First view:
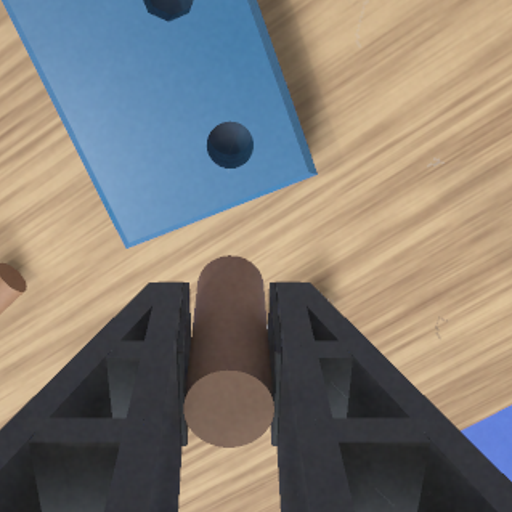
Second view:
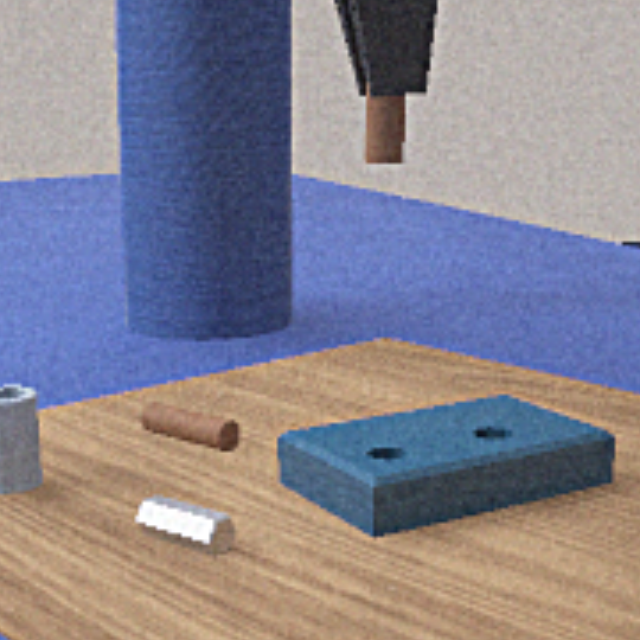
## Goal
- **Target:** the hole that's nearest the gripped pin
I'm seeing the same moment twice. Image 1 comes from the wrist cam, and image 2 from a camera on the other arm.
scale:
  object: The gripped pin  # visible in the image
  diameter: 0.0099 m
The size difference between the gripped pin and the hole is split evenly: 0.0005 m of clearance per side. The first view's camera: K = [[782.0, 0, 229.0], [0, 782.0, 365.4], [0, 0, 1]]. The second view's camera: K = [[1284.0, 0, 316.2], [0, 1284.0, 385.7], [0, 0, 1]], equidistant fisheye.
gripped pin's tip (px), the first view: (230, 287)
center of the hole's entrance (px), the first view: (230, 145)
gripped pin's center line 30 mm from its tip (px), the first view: (229, 387)
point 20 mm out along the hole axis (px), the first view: (230, 170)
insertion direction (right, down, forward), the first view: [0.00, -0.51, 0.86]
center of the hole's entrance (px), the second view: (387, 453)
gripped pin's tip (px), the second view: (384, 162)
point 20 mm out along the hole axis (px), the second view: (387, 379)
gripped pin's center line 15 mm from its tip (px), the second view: (386, 103)
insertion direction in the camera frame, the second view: [0.01, 0.97, 0.25]
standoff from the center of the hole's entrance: 76.0 mm
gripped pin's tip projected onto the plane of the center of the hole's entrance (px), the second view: (383, 453)
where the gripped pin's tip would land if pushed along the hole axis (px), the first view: (229, 149)
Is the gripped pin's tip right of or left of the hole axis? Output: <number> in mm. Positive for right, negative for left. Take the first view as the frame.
-0.1
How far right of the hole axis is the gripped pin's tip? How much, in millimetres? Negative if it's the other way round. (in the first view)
-0.1
